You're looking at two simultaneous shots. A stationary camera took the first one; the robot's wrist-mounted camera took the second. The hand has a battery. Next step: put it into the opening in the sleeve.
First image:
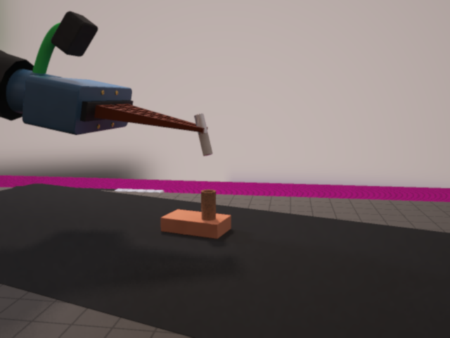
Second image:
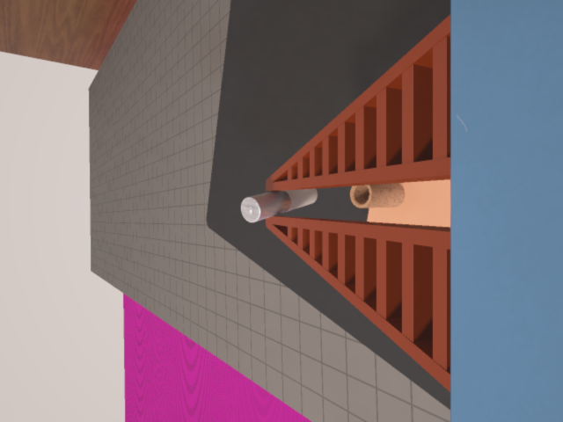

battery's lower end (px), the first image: (208, 155)
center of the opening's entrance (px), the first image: (208, 191)
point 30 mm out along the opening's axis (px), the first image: (208, 163)
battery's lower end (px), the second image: (308, 193)
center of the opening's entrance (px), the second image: (360, 194)
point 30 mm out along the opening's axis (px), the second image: (321, 193)
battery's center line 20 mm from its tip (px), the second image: (285, 200)
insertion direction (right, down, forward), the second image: [0.81, -0.01, 0.59]
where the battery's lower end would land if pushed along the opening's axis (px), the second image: (360, 194)
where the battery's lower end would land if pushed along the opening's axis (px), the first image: (208, 191)
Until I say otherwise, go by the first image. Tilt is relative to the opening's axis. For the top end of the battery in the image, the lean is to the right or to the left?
left
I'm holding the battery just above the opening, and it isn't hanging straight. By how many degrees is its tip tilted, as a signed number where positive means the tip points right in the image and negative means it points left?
13°
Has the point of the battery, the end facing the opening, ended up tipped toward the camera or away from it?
Toward the camera
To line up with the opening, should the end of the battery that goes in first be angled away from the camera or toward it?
away
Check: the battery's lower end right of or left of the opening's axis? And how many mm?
0 mm
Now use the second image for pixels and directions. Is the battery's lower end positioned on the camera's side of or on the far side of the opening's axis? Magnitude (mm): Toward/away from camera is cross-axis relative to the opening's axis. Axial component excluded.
0 mm
